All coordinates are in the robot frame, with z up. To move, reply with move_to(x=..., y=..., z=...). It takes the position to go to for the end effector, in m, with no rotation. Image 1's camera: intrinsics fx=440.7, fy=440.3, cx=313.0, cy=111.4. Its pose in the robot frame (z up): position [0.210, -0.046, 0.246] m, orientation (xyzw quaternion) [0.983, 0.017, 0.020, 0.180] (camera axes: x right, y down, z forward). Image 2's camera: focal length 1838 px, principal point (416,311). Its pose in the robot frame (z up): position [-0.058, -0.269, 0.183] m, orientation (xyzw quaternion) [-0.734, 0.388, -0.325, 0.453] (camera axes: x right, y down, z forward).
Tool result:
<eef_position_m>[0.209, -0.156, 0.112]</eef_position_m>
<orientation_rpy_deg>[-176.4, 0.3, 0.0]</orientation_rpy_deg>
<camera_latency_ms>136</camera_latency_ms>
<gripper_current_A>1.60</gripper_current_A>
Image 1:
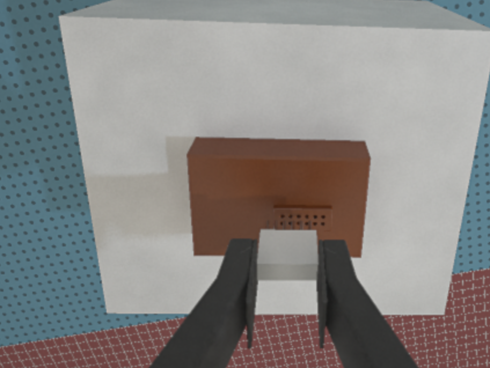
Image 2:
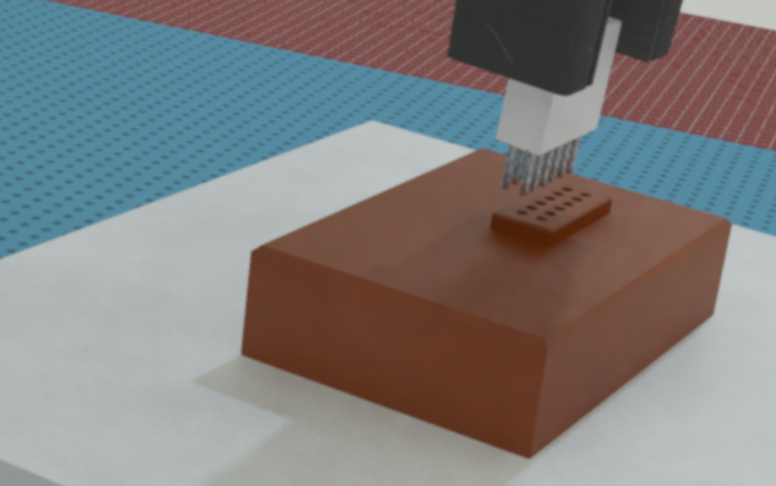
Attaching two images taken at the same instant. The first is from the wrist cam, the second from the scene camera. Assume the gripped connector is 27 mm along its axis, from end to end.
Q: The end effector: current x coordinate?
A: 0.209

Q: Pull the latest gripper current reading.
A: 1.60 A

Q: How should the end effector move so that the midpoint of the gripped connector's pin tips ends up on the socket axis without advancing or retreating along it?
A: move_to(x=0.215, y=-0.157, z=0.112)
